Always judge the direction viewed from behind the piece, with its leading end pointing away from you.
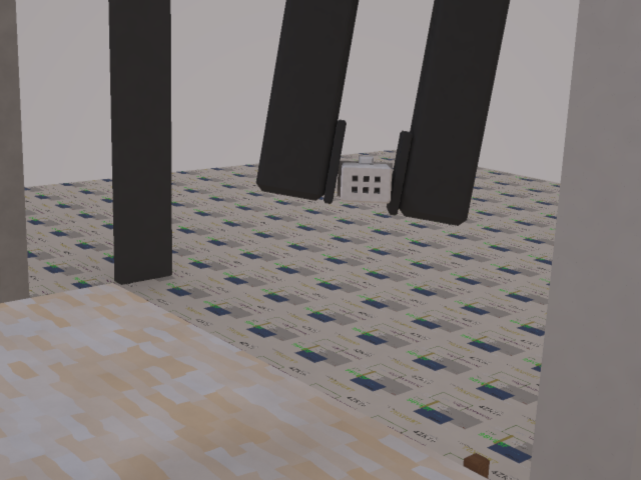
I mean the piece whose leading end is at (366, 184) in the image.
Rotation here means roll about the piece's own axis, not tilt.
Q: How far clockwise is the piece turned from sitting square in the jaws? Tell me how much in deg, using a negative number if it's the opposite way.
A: 8
